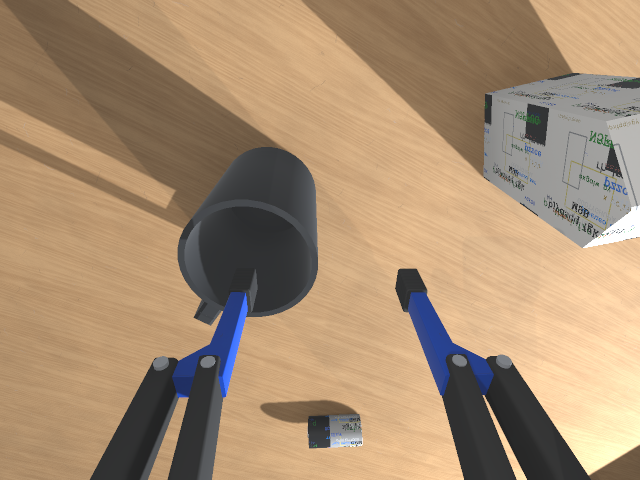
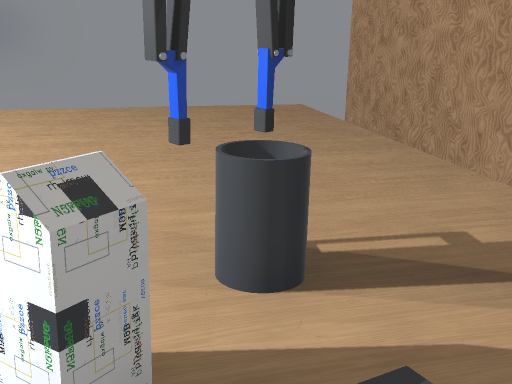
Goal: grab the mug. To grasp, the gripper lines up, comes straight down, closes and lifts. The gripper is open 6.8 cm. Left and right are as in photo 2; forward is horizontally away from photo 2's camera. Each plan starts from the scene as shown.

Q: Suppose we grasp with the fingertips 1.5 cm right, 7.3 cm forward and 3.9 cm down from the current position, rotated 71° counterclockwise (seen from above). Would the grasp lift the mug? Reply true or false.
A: true

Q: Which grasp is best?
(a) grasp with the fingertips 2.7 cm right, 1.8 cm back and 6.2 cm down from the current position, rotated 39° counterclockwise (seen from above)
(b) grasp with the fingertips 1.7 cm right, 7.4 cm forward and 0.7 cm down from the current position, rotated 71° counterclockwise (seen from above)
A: (a)

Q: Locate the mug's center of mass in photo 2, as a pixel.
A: [260, 218]
